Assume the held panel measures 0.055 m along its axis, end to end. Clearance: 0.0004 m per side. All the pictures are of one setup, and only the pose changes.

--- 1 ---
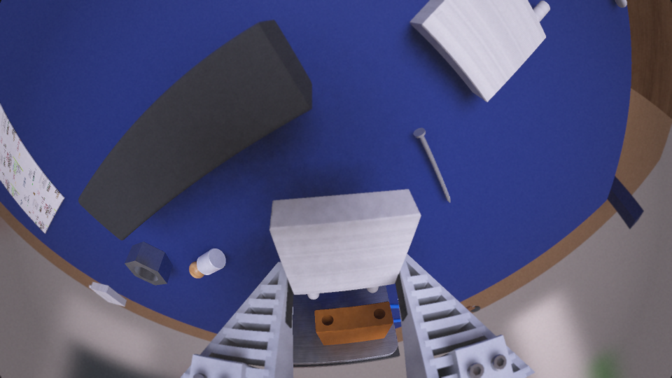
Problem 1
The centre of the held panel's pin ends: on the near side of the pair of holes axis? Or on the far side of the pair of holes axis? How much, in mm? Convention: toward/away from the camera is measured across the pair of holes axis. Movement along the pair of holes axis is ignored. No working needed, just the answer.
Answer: far side, 6 mm
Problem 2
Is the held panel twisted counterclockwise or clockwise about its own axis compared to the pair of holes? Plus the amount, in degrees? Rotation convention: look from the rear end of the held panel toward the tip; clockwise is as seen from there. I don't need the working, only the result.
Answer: counterclockwise, 1 degree
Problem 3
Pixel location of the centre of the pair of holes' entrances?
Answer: x=353, y=317
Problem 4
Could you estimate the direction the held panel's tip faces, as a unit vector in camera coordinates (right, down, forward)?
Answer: [0.01, 0.75, 0.67]

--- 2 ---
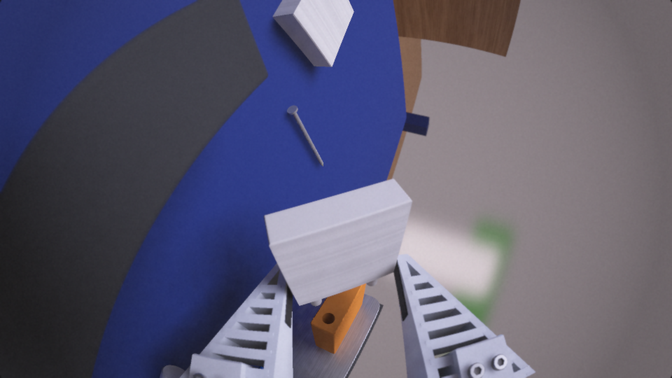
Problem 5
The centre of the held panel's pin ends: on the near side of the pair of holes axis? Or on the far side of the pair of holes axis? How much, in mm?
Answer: near side, 3 mm
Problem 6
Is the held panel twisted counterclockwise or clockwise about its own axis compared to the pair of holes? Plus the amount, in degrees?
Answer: clockwise, 43 degrees
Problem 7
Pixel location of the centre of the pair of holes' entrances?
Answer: x=341, y=297
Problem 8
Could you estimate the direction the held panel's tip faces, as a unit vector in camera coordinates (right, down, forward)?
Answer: [0.05, 0.74, 0.67]

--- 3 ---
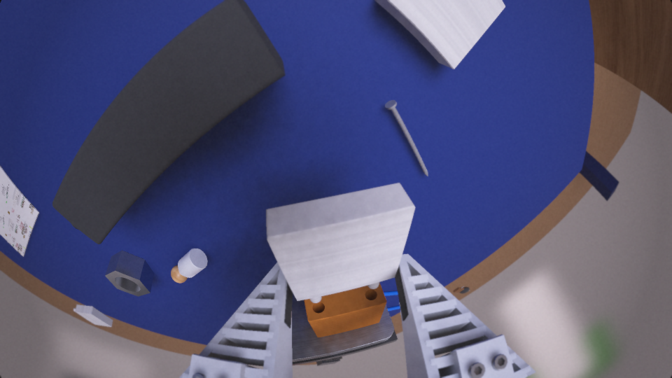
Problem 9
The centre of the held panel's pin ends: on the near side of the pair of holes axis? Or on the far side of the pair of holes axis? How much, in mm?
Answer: 0 mm
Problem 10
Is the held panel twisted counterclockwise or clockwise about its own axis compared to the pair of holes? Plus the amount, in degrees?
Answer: 0 degrees
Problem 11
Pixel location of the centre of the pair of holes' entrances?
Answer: x=345, y=301
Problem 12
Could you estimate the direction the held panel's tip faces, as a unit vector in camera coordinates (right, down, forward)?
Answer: [0.05, 0.74, 0.67]

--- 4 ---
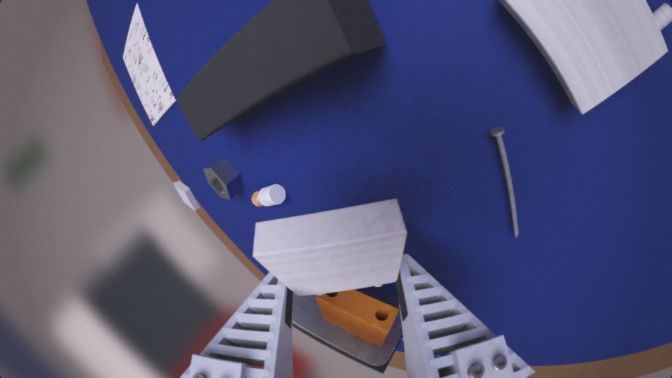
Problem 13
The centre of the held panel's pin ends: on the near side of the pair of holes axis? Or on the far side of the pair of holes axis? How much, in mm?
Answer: far side, 6 mm
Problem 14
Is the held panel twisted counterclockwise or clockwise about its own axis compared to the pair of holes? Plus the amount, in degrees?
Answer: counterclockwise, 35 degrees
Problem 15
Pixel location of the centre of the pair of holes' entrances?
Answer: x=356, y=303
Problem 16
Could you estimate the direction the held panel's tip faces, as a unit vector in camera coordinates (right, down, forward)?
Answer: [0.16, 0.63, 0.76]
